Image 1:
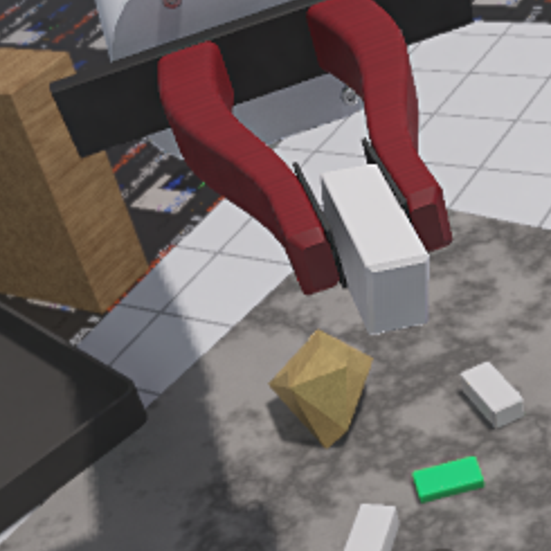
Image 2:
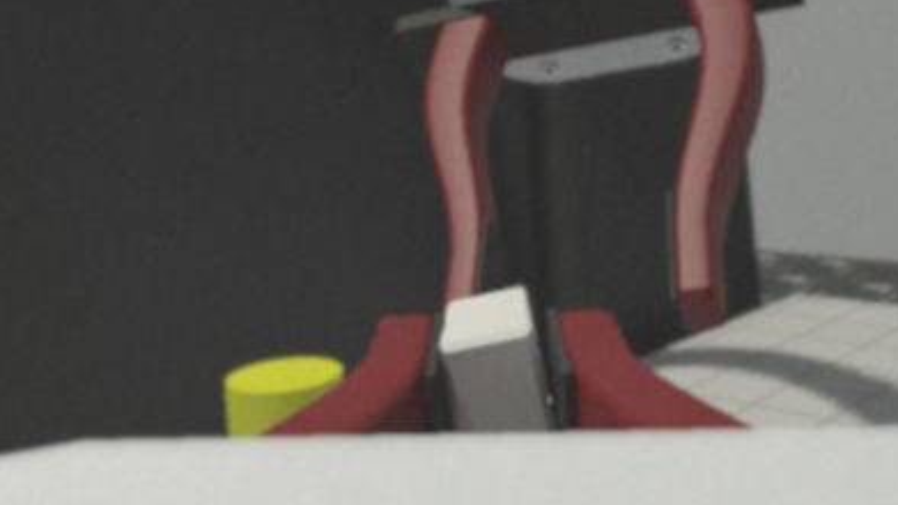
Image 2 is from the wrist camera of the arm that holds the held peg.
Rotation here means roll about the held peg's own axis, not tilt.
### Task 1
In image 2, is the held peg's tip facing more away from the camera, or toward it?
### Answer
Away

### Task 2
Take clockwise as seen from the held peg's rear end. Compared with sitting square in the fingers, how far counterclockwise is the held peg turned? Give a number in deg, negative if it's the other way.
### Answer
+10

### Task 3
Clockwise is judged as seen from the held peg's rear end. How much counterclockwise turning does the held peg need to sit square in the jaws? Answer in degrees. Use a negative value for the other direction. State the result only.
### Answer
-10

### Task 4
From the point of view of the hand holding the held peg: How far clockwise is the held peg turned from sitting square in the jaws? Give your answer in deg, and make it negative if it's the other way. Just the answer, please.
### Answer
-10

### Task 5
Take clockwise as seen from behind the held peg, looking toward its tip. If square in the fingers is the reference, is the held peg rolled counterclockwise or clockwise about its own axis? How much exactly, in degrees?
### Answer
Counterclockwise, 10°
